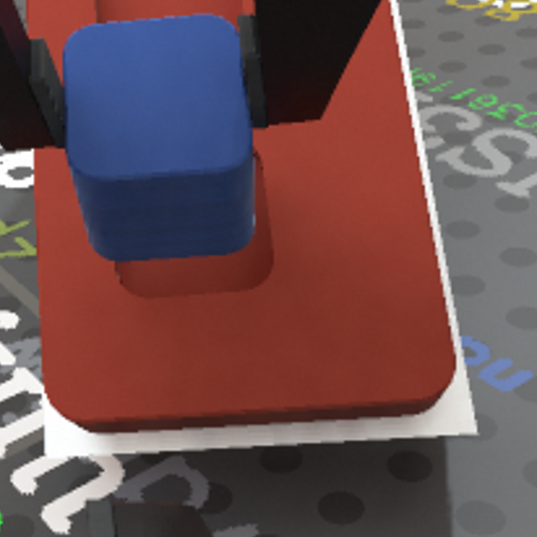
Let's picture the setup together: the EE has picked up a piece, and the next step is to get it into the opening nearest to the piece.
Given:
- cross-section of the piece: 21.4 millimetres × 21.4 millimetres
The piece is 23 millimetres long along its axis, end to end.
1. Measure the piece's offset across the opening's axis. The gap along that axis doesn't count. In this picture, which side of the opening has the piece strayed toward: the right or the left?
It has strayed toward the left.
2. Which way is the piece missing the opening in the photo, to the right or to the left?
It's missing it to the left.
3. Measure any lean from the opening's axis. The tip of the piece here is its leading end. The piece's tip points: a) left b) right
a
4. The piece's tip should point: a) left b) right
b
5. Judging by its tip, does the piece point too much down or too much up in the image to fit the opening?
down
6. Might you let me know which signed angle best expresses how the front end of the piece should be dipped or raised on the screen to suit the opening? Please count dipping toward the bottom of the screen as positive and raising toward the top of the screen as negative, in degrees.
-11°
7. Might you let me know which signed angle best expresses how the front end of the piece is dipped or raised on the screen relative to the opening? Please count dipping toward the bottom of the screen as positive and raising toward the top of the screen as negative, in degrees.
+11°
